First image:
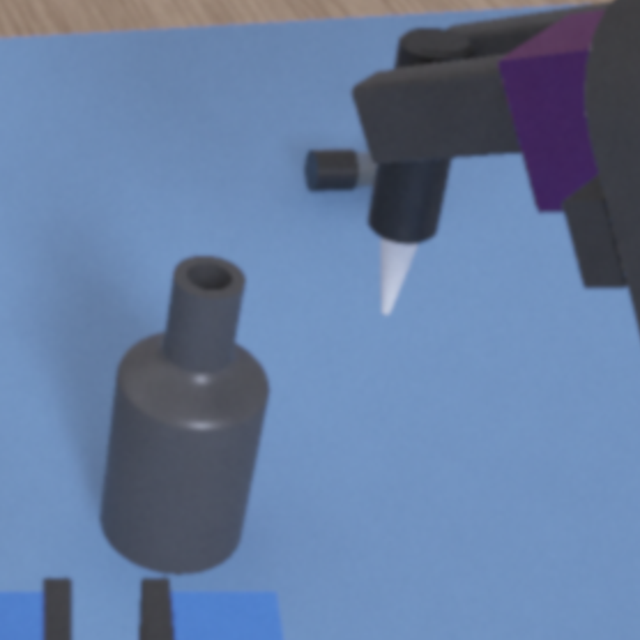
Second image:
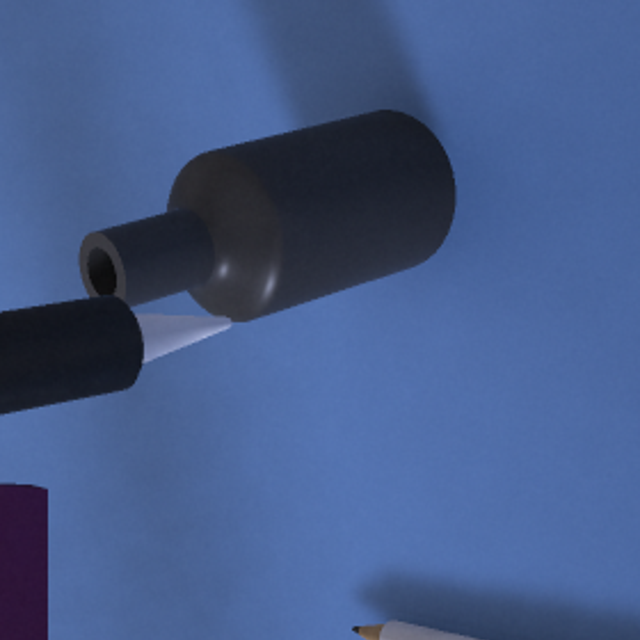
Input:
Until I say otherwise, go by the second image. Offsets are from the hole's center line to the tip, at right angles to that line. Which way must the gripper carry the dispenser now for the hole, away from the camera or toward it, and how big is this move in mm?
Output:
Away from the camera, 29.9 mm.
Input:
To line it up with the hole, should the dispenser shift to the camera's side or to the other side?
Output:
the other side
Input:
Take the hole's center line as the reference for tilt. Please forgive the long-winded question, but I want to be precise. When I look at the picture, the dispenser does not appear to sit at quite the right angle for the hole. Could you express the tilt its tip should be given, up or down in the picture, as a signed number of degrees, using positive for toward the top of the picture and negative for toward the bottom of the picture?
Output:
+7°
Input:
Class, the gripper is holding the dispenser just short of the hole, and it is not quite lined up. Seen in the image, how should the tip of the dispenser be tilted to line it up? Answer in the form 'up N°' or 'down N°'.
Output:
up 7°
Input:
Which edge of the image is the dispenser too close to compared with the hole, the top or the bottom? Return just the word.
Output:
bottom
